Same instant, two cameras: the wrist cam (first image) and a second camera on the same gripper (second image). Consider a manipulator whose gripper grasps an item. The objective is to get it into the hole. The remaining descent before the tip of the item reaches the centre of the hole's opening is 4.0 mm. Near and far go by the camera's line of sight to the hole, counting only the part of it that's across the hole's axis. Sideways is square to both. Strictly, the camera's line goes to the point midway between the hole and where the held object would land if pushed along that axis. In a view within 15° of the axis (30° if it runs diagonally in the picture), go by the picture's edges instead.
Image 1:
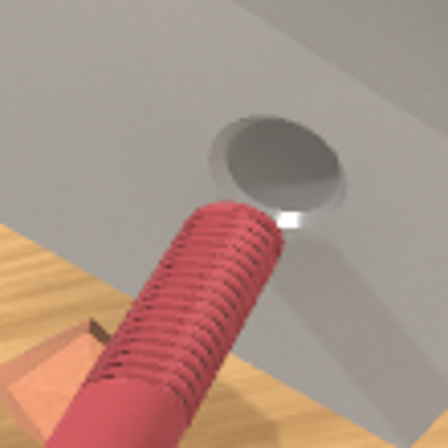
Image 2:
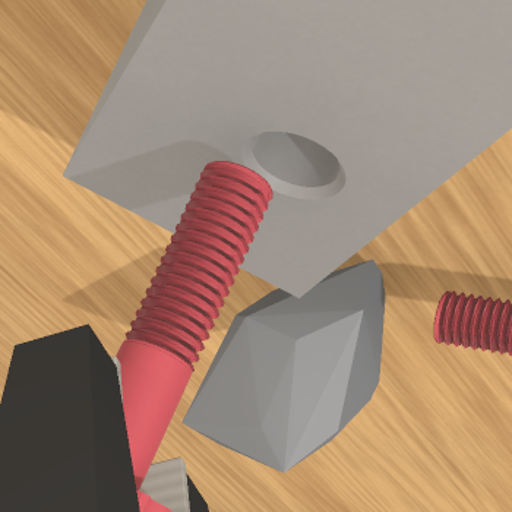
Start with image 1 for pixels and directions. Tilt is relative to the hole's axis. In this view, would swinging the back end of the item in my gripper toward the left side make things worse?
No

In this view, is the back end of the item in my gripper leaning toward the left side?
No

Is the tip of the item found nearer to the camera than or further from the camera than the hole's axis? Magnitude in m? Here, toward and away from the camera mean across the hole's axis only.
0.005 m further

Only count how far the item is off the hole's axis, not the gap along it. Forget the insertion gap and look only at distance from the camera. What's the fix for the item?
Move it toward the camera.
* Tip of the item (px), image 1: (235, 235)
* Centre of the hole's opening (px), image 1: (278, 172)
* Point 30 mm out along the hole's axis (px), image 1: (75, 398)
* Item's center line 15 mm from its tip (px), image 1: (164, 357)
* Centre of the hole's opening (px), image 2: (292, 166)
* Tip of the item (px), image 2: (239, 180)
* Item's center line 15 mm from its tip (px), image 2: (181, 305)
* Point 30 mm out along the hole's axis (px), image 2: (190, 411)
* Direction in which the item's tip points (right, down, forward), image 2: [0.43, -0.89, 0.18]
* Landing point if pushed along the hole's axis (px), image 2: (252, 149)
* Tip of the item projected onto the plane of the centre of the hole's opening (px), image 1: (258, 209)
